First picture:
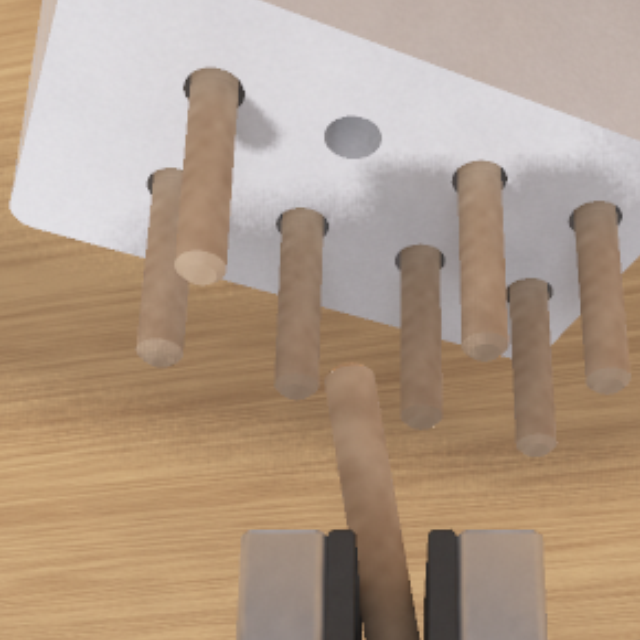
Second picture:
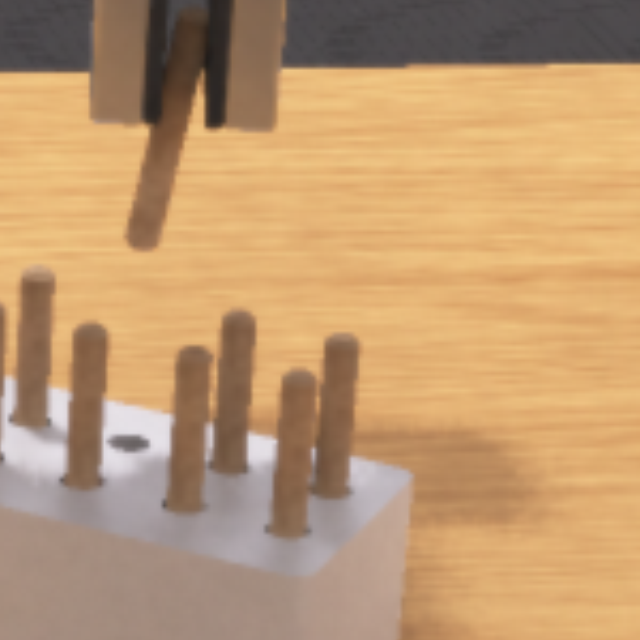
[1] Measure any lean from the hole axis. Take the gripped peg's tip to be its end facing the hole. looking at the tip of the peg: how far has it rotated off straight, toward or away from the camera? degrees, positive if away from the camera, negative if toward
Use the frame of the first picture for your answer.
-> -3.3°
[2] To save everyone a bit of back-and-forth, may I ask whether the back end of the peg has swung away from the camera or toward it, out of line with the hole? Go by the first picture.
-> Away
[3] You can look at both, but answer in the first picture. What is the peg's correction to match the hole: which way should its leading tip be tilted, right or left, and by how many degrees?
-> Right, 9.2 degrees
